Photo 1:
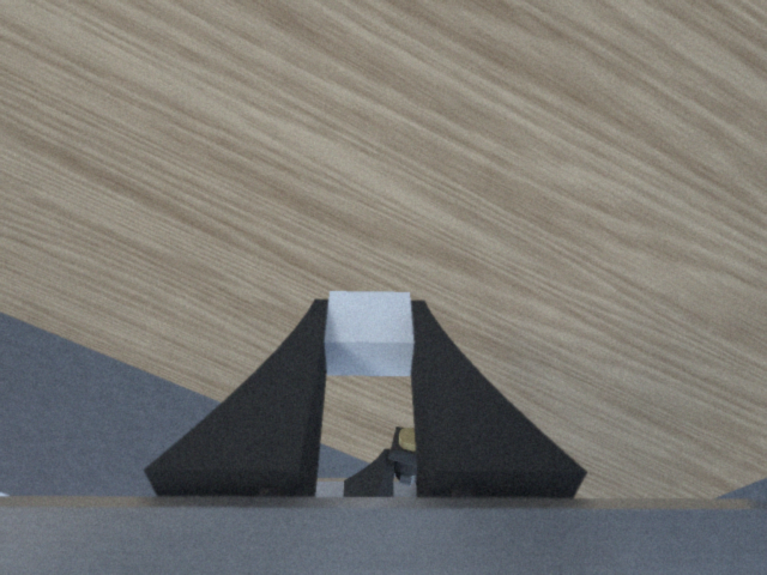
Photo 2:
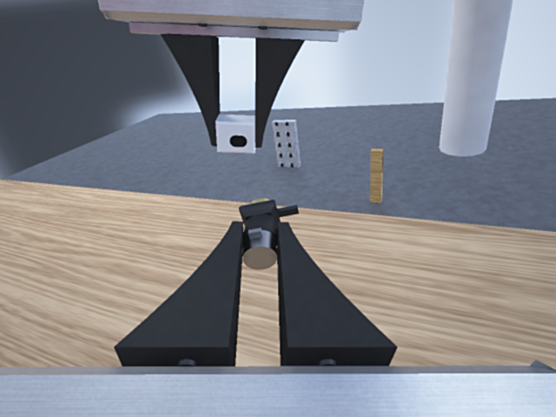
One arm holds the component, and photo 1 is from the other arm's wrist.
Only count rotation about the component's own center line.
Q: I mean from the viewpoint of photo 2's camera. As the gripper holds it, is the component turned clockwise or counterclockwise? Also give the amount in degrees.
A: counterclockwise, 14°
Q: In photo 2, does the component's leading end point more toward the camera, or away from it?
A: away
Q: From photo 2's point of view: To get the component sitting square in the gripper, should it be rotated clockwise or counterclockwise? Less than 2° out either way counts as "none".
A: clockwise
